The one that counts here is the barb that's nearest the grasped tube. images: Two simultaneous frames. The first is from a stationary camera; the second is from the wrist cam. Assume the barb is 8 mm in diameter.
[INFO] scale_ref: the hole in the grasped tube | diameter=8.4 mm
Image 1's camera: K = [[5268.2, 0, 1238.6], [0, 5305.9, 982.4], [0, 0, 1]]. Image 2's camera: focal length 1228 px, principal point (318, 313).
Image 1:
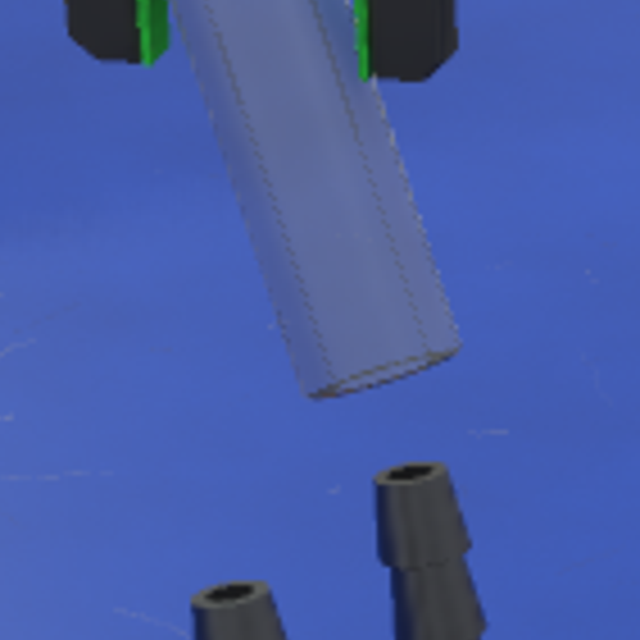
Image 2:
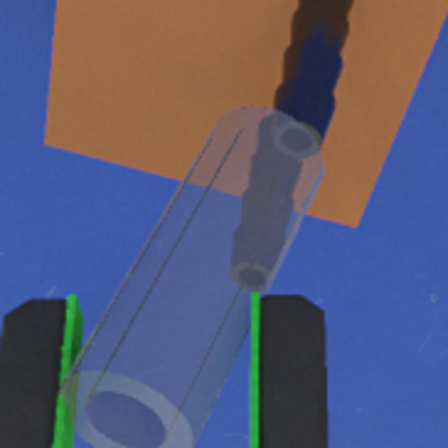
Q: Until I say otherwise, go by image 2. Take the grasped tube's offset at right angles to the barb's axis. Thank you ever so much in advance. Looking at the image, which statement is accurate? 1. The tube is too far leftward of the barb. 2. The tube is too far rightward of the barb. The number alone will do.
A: 1
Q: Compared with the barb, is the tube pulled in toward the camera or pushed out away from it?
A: Pulled in
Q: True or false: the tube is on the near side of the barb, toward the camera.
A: True
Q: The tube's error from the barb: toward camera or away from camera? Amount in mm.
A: Toward camera, 4 mm.
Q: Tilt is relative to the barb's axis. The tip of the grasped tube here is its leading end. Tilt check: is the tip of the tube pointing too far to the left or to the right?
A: right
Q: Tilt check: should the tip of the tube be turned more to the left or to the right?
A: left
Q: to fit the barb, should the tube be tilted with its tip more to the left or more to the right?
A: left
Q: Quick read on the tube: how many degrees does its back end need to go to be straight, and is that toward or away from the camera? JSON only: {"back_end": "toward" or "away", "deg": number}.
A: {"back_end": "away", "deg": 4}
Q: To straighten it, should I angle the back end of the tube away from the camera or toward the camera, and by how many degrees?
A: Away from the camera, 4 degrees
